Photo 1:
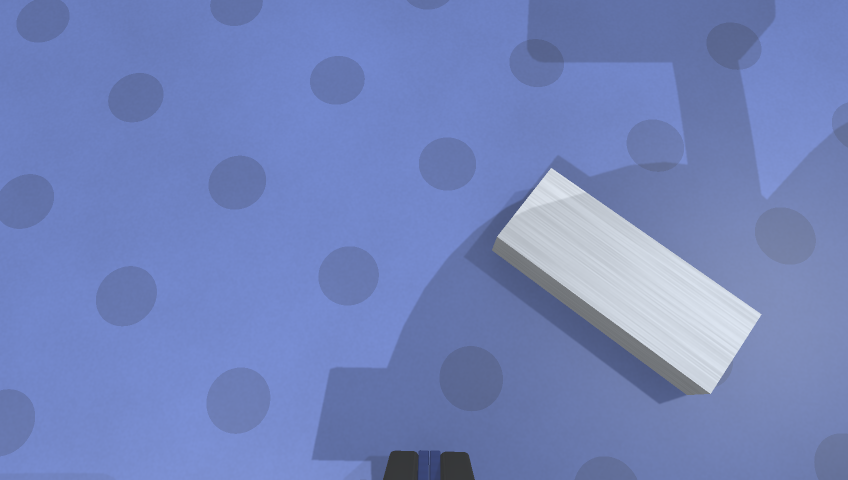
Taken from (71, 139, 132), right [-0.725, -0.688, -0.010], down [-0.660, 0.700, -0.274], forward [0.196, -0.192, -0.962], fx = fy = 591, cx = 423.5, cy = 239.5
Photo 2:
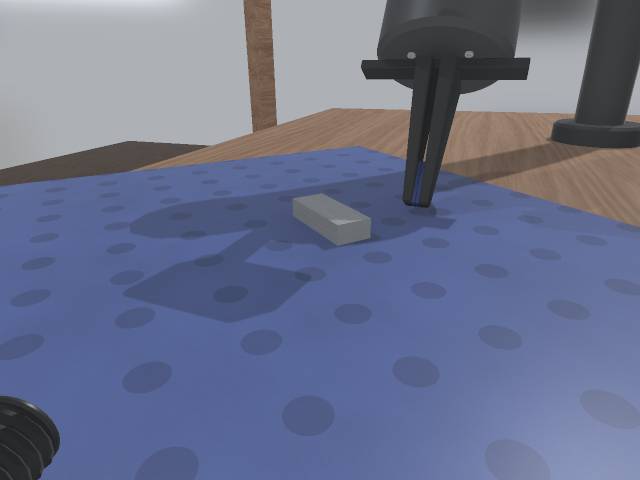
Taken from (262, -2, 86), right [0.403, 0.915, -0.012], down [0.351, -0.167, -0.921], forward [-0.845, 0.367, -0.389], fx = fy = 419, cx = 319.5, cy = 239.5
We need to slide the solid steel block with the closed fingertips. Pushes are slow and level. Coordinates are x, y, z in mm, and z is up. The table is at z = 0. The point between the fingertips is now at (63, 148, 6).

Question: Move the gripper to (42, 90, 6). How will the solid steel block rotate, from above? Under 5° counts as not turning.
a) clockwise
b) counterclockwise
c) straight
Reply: b
